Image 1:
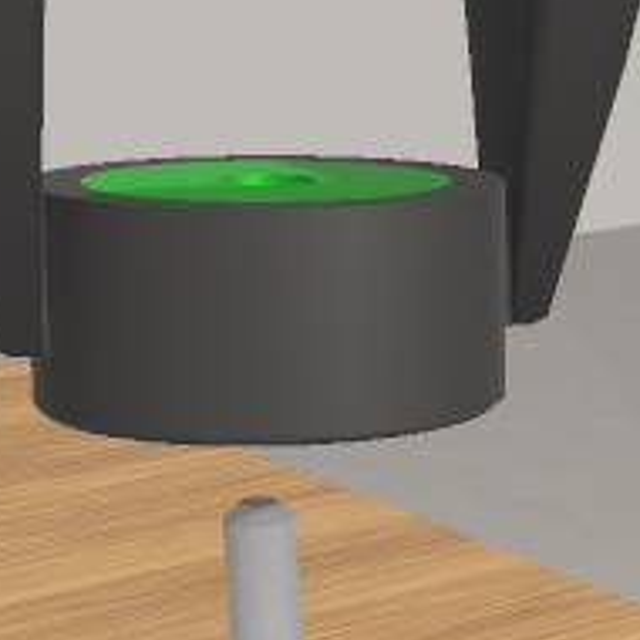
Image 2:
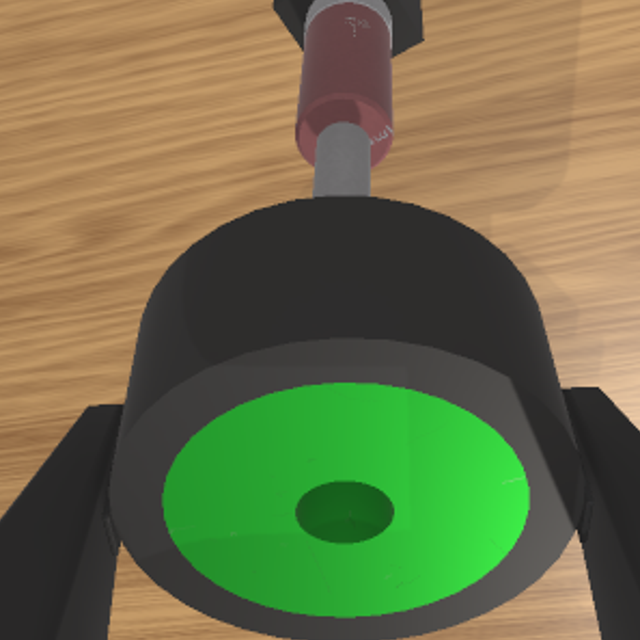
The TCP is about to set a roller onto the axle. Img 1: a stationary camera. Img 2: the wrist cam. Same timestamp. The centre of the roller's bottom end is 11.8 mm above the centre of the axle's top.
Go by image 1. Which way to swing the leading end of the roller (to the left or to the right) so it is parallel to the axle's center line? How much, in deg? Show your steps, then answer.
Leading end at (273, 400)
20 mm back along its center line: (268, 195)
If it were straight, that would be at (260, 196)
The difference has a component of 8.0 px to the right
At about 10.66 px/mm, that's 8.0 / 10.66 = 0.8 mm
Its tail end leans asin(0.8 / 20) = 2° that way, so its leading end points to the left
Answer: right, 2°

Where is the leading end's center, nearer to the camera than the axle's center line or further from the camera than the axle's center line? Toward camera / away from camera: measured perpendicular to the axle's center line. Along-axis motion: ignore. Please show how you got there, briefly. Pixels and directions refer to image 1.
Image 1: leading end at (273, 400), axle at (257, 501)
Image 2: leading end at (339, 358), axle at (339, 247)
Let g be the gap along the axis, d the offset away from image 1's camera, and s the offset to the right in image 1
s ≈ 2.1 mm
In image 1 it looks 9.7 mm out along the axis: 0.96 g + 0.27 d = 9.7
In image 2 it looks 12.4 mm out along the axis: 0.63 g - 0.75 d + 0.19 s = 12.4
Solving: g = 11.8 mm, d = -6.1 mm
Answer: nearer
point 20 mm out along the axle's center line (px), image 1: (245, 306)
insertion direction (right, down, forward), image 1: [0.01, 0.97, 0.25]
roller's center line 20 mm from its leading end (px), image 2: (344, 500)
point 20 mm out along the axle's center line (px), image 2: (333, 371)
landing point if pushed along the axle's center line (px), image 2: (342, 288)
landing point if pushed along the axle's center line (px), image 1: (279, 516)

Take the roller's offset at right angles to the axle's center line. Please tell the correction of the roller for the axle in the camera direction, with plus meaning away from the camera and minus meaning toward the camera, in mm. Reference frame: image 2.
-6.4 mm

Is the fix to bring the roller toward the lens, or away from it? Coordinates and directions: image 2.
Toward the lens, 6.4 mm.

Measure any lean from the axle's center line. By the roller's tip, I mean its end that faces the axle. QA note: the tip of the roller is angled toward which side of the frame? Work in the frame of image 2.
Left

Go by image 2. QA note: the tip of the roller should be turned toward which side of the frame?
Right
